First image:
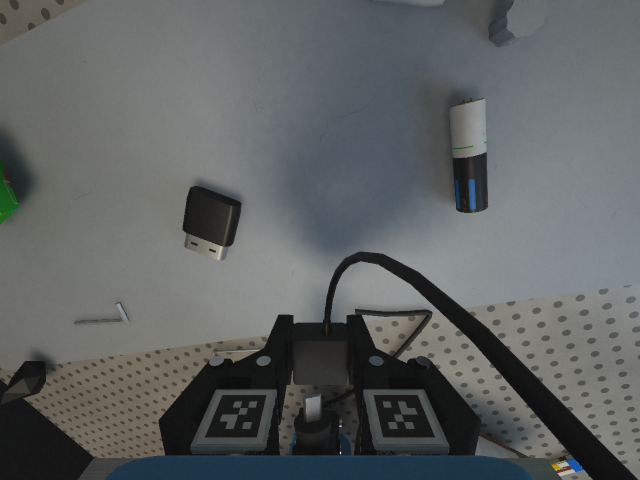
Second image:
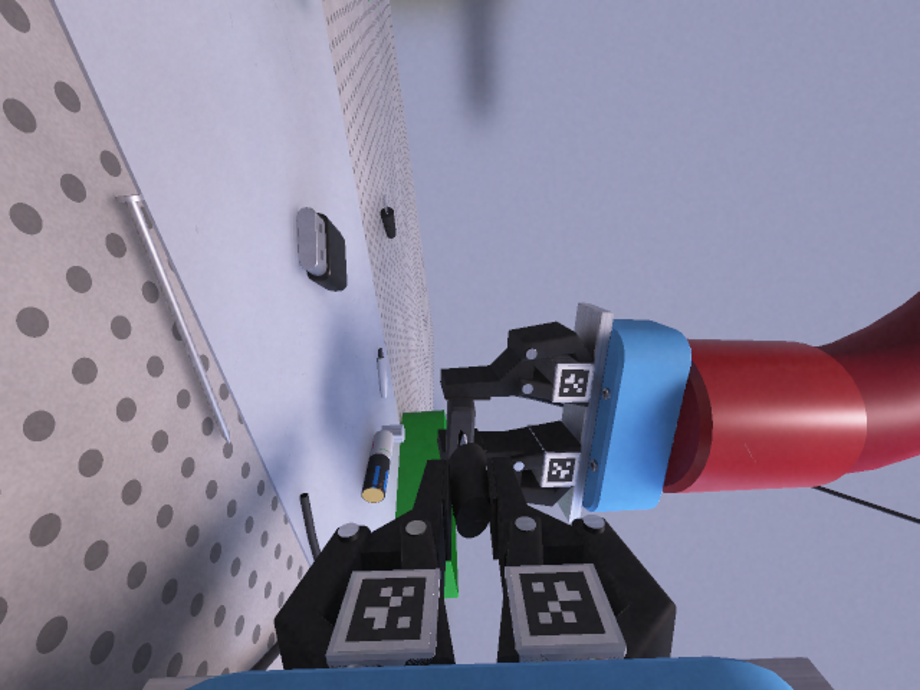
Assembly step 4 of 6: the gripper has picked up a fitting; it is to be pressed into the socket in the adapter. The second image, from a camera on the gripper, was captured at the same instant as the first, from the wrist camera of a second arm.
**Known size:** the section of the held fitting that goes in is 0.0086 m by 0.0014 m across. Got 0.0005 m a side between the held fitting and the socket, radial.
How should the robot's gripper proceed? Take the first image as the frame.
Swing the fitting's tail end 2.5° away from the viewer, pivoting on its leading end. Roll it 12.9° anticlockwise, as seen from its tail end. Shift the fitting 6.3 mm to the right and 0.6 mm toward the viewer. Then slide it straight in.
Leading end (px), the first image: x=312, y=396
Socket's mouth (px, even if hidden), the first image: x=326, y=377
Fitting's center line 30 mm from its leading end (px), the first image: x=313, y=440
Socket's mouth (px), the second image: x=461, y=441
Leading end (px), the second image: x=462, y=443
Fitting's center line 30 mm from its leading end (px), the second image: x=470, y=495
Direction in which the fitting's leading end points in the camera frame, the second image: [-0.07, -0.28, 0.96]
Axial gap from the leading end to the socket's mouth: 12.6 mm
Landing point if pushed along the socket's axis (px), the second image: x=461, y=427
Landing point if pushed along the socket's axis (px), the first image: x=312, y=376
